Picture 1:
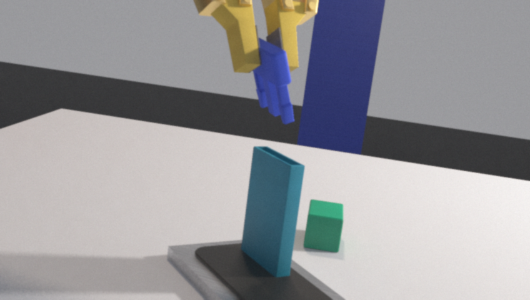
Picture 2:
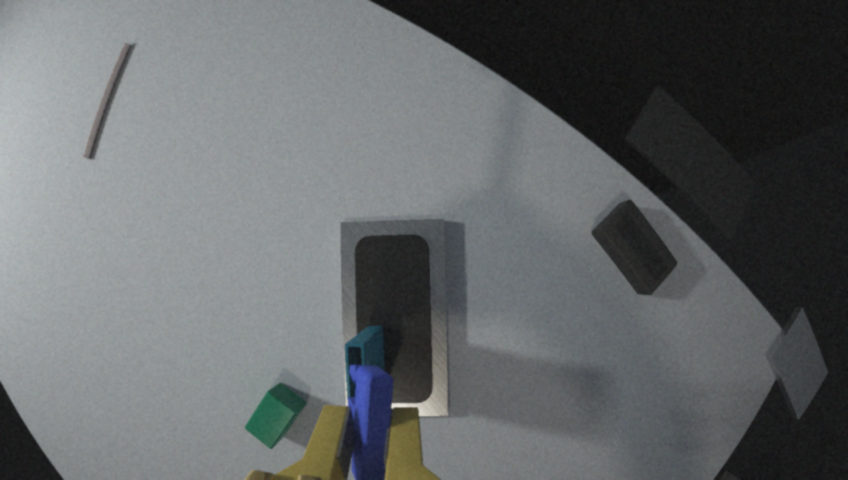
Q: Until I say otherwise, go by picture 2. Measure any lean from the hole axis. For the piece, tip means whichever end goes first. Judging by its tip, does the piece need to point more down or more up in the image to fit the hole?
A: up

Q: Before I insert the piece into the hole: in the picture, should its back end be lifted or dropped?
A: Dropped

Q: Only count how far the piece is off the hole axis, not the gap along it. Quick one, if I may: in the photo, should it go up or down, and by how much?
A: Up, 1.1 mm

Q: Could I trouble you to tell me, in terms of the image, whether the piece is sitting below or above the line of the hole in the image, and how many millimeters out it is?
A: Below, 1.1 mm

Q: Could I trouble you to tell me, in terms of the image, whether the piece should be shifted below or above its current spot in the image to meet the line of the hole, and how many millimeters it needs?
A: Above, 1.1 mm

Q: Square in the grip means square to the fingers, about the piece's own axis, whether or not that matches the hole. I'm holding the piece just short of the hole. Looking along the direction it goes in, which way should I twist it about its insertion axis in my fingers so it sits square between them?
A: Counterclockwise

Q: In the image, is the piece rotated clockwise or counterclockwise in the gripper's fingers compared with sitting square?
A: clockwise

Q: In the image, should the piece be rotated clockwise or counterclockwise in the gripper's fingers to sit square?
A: counterclockwise

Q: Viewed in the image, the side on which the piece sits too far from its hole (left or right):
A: Right

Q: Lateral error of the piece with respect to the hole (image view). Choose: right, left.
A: Right

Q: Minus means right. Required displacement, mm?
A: 3.8 mm

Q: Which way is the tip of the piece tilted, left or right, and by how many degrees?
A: Left, 22 degrees

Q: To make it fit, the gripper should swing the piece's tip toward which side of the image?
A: Right

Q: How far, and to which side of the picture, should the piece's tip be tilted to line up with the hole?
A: 22° to the right

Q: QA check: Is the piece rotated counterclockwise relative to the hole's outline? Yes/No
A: No

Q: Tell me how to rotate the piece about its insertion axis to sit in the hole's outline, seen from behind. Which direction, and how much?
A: Counterclockwise, 6 degrees

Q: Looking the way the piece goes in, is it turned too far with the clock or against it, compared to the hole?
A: With it
